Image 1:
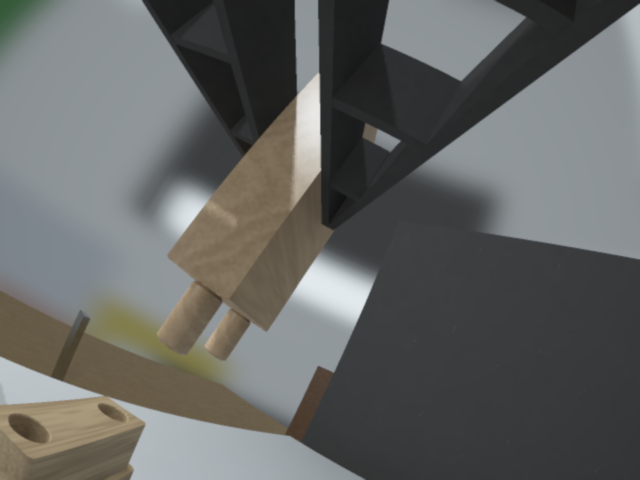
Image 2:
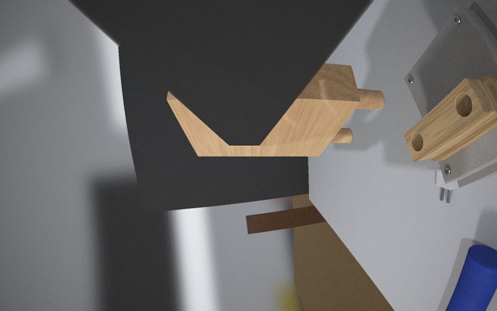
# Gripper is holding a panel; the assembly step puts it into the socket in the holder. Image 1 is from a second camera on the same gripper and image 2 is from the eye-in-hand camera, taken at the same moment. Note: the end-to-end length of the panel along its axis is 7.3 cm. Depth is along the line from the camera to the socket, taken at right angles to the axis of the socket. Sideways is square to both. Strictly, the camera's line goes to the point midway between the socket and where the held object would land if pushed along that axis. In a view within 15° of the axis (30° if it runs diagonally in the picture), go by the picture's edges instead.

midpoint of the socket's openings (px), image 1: (77, 419)
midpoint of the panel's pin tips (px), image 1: (196, 351)
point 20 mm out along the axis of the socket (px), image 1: (112, 339)
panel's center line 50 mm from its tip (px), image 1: (310, 188)
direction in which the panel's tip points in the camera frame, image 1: [-0.53, 0.80, -0.28]
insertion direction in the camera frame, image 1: [-0.42, 0.86, -0.29]
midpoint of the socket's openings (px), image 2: (438, 125)
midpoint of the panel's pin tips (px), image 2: (363, 120)
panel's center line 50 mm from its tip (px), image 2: (244, 117)
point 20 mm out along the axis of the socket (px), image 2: (403, 128)
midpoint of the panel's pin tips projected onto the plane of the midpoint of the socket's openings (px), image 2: (407, 116)
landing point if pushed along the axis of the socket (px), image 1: (154, 439)

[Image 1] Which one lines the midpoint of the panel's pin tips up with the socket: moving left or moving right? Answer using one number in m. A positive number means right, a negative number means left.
-0.0178

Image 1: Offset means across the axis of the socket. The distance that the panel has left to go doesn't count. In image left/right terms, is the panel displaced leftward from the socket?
No

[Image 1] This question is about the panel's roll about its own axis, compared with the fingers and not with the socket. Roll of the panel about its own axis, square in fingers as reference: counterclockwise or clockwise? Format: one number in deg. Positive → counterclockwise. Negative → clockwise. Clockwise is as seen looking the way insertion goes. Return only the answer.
0

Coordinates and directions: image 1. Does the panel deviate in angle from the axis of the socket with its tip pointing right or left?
left

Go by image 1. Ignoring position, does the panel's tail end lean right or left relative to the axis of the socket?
right

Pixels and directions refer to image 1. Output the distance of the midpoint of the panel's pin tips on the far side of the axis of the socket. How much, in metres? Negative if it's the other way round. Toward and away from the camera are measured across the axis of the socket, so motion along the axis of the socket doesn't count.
0.0102

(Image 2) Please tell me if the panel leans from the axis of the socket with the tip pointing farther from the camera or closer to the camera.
closer

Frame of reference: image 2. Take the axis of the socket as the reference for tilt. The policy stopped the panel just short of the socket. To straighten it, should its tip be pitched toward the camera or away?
Its tip should be pitched away from the camera.
